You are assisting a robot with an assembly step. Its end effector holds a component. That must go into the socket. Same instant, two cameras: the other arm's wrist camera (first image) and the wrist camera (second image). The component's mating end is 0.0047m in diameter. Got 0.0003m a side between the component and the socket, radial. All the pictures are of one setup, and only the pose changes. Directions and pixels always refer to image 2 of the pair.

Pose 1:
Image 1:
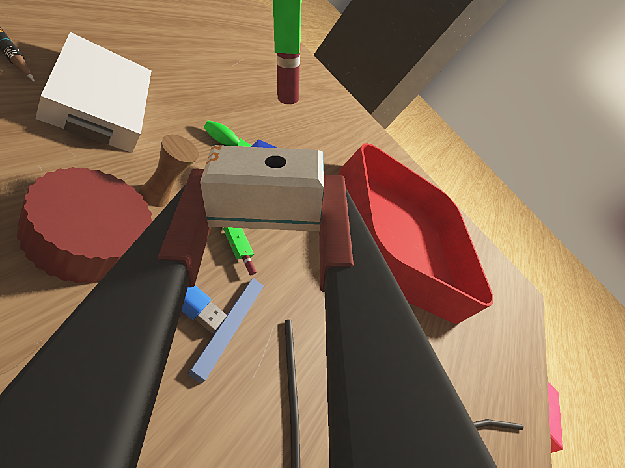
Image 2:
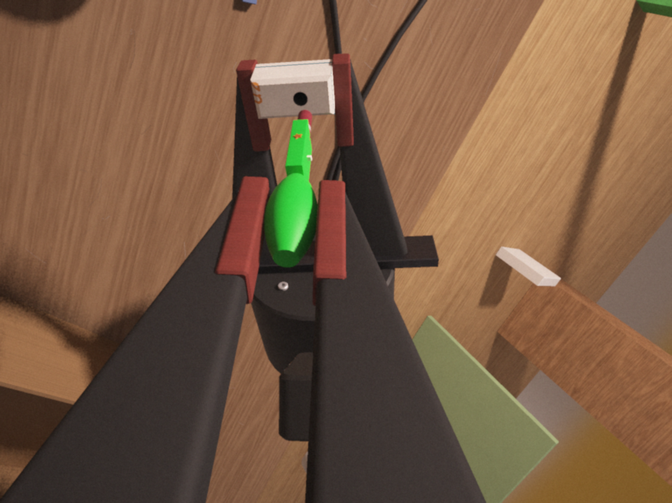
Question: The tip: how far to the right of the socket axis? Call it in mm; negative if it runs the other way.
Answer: 2.4
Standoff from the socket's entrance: 15.7 mm

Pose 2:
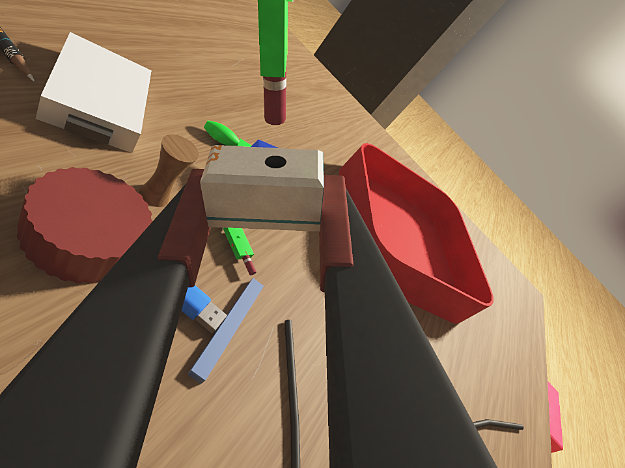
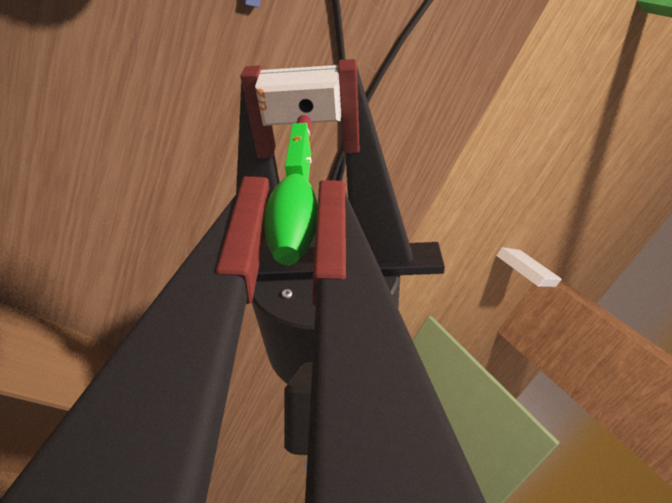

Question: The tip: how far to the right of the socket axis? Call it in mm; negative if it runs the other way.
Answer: 0.0
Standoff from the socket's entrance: 11.2 mm

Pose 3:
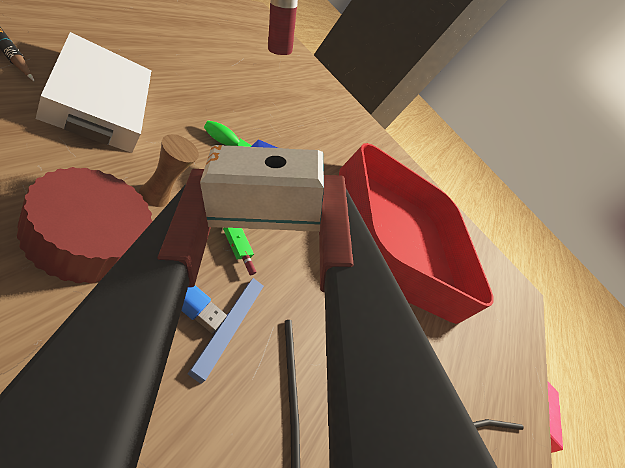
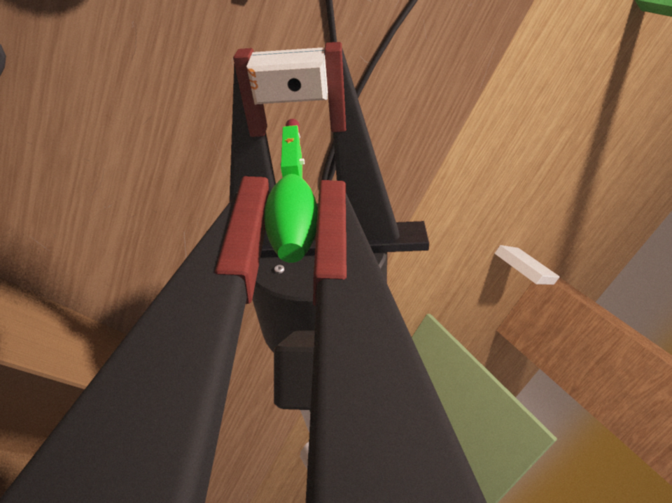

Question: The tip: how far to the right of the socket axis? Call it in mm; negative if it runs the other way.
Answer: 1.9
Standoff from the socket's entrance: 27.1 mm

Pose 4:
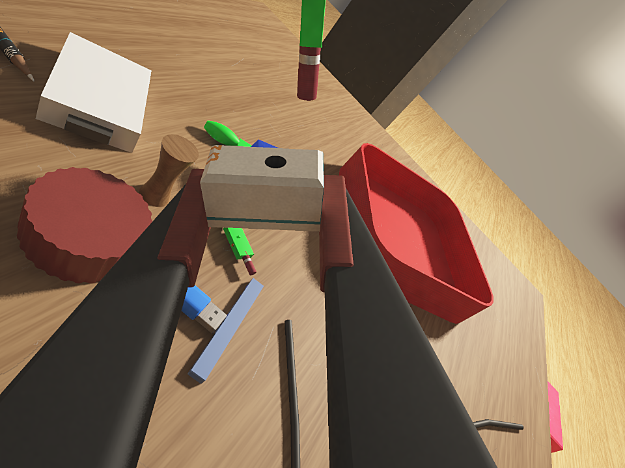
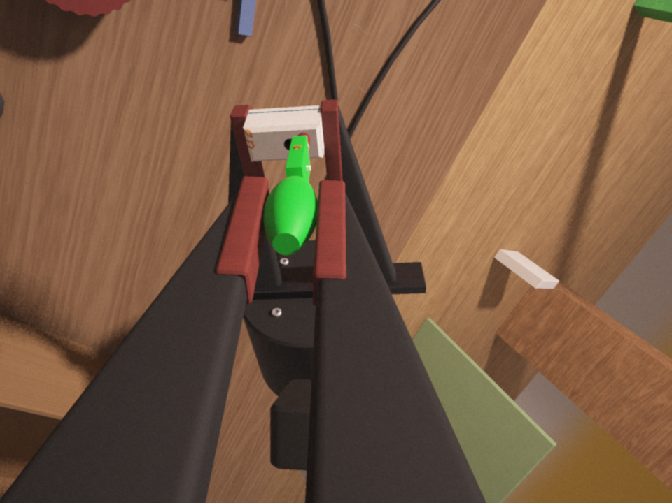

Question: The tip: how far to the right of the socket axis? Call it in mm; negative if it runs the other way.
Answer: 4.3
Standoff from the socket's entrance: 12.4 mm

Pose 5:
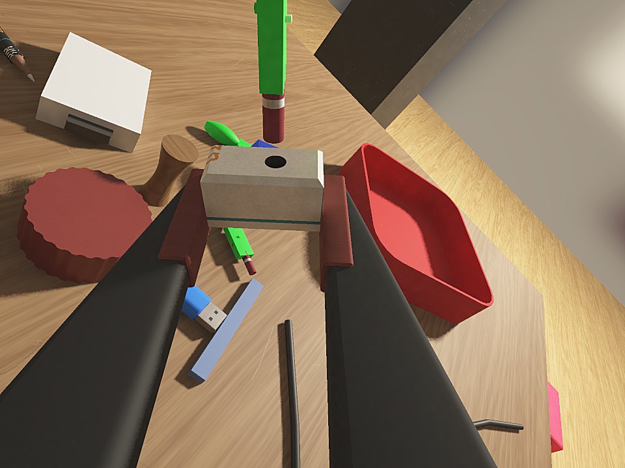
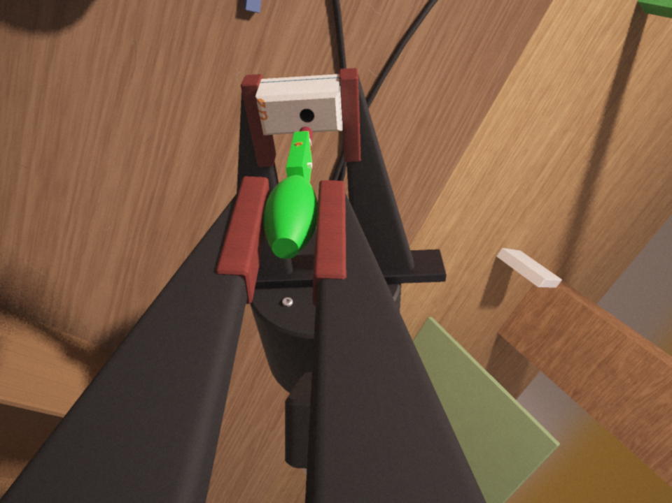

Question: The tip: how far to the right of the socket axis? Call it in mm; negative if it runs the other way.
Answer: 0.3
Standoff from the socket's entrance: 7.8 mm

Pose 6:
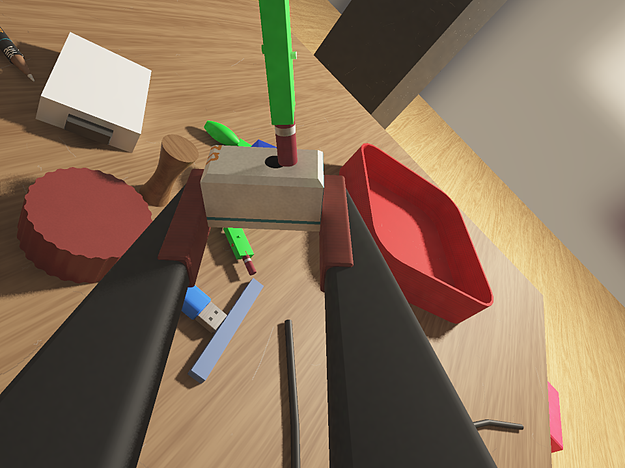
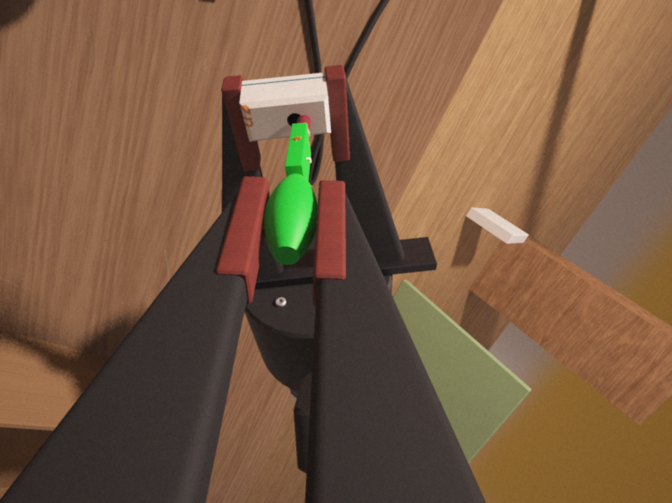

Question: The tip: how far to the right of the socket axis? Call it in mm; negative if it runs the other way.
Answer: 3.0
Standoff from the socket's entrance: 0.4 mm
